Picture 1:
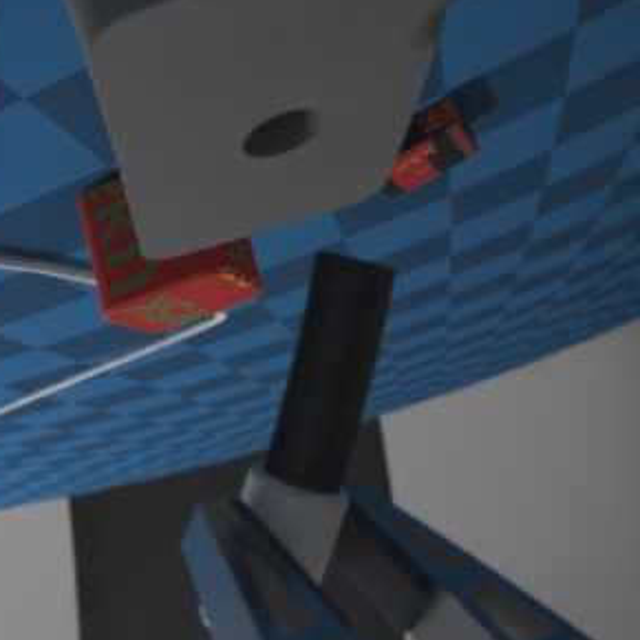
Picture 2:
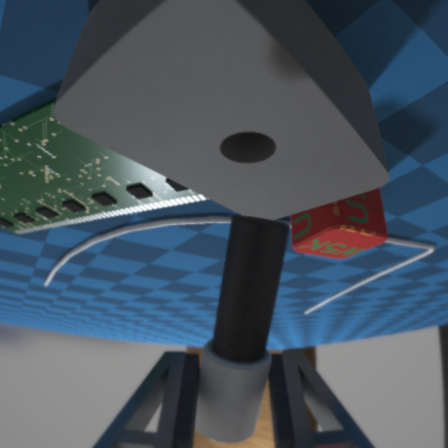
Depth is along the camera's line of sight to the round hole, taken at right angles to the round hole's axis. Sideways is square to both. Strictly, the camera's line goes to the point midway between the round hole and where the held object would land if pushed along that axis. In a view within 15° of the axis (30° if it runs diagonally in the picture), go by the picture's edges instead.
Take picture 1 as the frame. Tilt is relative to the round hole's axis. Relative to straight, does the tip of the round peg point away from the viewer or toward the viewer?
toward

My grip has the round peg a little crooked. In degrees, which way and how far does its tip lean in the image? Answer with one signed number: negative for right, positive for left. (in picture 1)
-30°

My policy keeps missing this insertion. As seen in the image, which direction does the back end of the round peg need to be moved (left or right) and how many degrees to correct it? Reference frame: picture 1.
Right, 30 degrees

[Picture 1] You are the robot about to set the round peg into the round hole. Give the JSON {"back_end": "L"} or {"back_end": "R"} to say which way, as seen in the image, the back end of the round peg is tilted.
{"back_end": "L"}

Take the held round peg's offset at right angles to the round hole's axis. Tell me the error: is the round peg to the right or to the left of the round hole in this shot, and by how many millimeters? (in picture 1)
To the right, 2.9 millimeters
